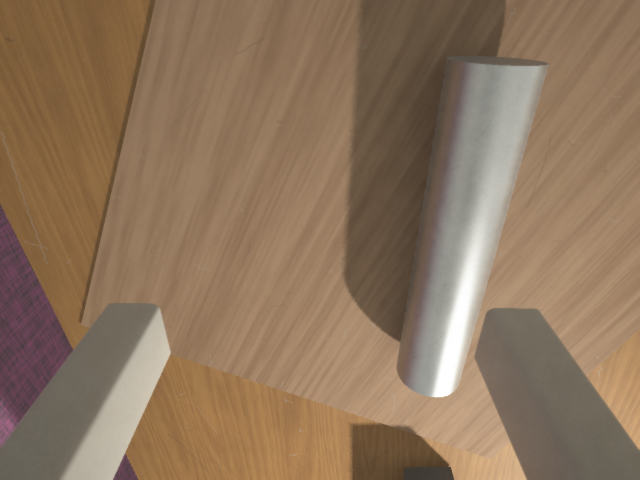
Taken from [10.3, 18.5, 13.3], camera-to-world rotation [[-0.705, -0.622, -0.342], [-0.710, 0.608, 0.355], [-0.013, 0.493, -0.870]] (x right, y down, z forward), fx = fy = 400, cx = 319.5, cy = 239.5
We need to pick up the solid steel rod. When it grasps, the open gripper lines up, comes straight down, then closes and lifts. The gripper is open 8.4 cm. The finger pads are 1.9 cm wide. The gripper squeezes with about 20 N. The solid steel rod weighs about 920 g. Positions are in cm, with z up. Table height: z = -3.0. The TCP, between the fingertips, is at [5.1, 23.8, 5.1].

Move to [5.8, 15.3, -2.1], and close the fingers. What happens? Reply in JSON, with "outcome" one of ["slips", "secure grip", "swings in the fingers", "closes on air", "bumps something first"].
{"outcome": "swings in the fingers"}
